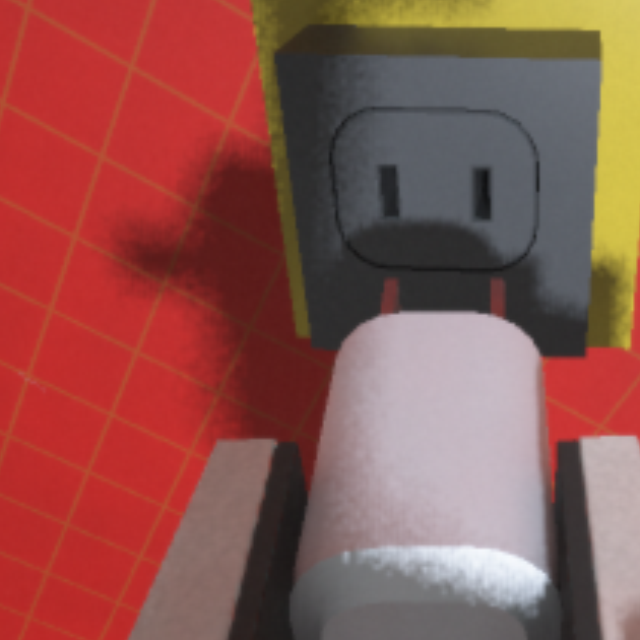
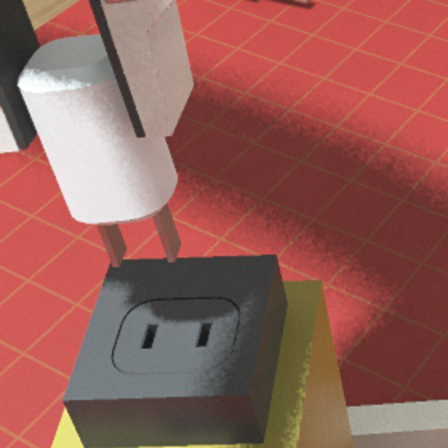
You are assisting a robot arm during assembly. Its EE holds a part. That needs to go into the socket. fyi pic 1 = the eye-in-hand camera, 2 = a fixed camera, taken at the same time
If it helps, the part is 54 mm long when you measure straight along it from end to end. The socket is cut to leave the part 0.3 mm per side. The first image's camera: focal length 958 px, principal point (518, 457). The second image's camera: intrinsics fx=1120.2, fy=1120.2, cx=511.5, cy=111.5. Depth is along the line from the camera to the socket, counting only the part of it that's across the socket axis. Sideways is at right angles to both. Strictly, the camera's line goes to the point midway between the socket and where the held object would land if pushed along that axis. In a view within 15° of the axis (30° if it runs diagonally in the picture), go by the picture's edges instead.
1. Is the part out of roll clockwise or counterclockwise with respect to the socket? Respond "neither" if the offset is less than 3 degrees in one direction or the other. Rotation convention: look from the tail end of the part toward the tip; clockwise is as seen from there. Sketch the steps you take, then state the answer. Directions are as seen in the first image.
Across its tip, its midline runs from (387, 299) to (503, 299)
Matched to the socket, that would run from (387, 299) to (503, 298)
So it's rolled about 0°
=> neither
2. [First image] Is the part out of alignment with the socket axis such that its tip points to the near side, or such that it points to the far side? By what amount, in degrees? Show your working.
If it were straight, the part would be seen about 26° from end-on
It's seen about 32° from end-on
Its tail end leans 32 - 26 = 6° to the far side, so its tip points to the near side
=> 6 degrees to the near side
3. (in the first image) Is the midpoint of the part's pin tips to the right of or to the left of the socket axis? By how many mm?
5.4 mm right
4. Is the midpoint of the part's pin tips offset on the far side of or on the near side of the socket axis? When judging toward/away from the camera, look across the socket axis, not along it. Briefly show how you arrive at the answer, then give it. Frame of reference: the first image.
The first image: tip at (445, 299), socket at (435, 193)
The second image: tip at (148, 256), socket at (176, 334)
Let g be the gap along the axis, d the offset away from the first image's camera, and s the offset to the right in the first image
s ≈ 5.4 mm
In the first image it looks 11.2 mm out along the axis: 0.36 g + 0.93 d - 0.05 s = 11.2
In the second image it looks 18.7 mm out along the axis: 0.68 g + 0.53 d + 0.51 s = 18.7
Solving: g = 19.8 mm, d = 4.7 mm
=> Far side
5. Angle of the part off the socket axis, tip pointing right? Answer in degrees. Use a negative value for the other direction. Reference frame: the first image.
-7
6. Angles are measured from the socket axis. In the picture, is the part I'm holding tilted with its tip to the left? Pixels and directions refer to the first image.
Yes
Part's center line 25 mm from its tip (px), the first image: (438, 429)
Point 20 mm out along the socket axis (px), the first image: (413, 251)
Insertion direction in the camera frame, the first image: [0.06, -0.57, 0.82]
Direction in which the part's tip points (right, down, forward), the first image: [-0.03, -0.66, 0.75]
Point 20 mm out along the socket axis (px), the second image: (157, 276)
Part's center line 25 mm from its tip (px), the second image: (114, 167)
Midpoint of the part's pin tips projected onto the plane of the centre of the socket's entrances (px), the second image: (167, 314)
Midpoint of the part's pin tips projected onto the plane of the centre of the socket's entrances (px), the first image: (462, 237)
